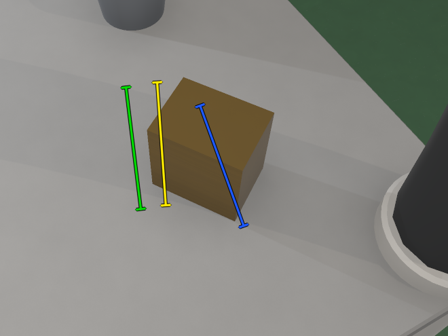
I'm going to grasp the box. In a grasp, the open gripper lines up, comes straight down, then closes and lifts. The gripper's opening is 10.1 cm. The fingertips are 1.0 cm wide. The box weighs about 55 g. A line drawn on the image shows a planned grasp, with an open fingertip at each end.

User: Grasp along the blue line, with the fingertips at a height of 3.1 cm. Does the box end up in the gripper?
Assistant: Yes
